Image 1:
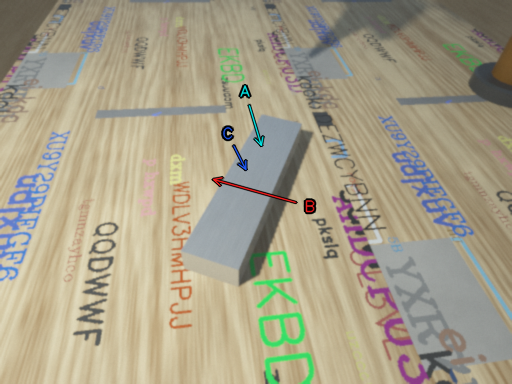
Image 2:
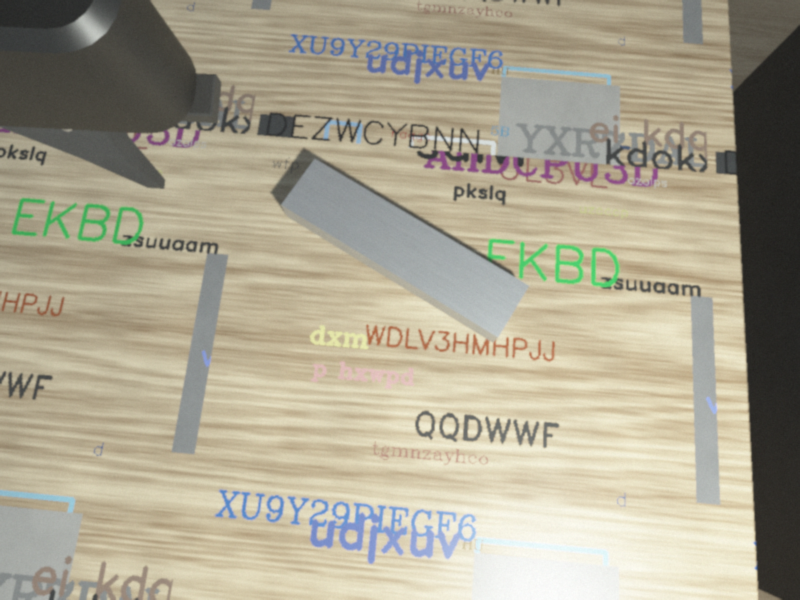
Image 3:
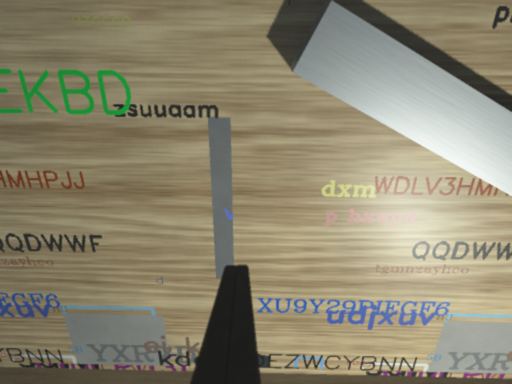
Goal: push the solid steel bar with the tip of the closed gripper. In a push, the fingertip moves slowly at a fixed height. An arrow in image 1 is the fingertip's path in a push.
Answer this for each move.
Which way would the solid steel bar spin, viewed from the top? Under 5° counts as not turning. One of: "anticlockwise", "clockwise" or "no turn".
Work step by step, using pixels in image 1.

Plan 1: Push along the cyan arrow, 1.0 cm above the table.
Center of mass: (252, 184)
Path: (249, 105) to (261, 145)
Looking along the push, its line passes 1.9 cm left of the center of mass.
Pushing on the left turns it clockwise.
Answer: clockwise
